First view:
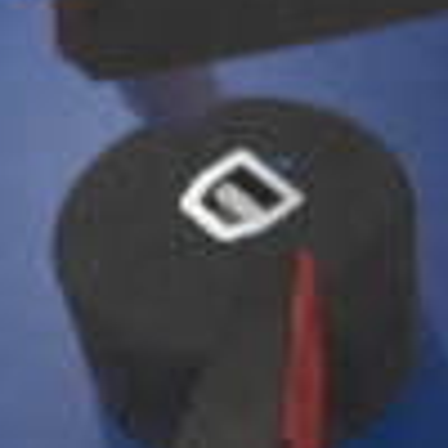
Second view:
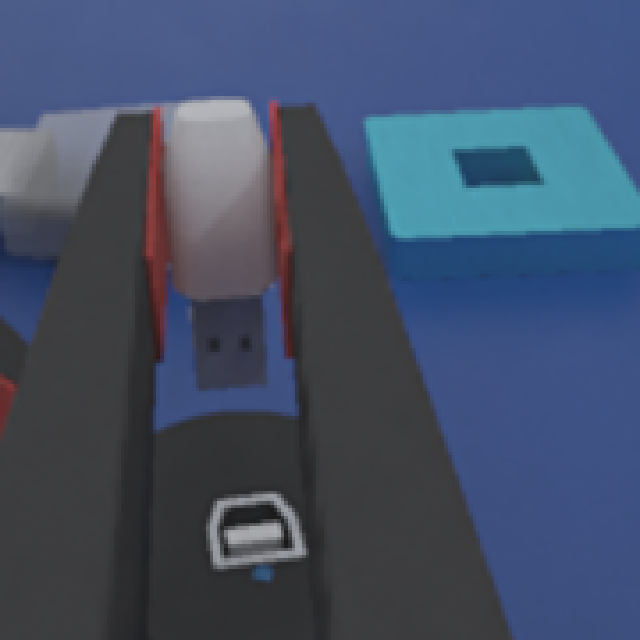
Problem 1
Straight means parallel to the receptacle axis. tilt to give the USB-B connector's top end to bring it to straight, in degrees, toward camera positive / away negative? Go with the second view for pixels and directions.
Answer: +9°
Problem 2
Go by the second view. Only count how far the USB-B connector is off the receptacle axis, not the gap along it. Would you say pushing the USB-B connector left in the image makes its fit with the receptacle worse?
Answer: Yes
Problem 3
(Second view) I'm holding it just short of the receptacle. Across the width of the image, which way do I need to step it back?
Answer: To the right.
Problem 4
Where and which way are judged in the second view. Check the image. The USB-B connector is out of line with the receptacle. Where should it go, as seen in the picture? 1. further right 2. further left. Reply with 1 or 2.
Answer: 1
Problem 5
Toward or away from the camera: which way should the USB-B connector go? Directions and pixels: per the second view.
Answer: Toward the camera
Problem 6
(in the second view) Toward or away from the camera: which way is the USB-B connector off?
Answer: Away from the camera
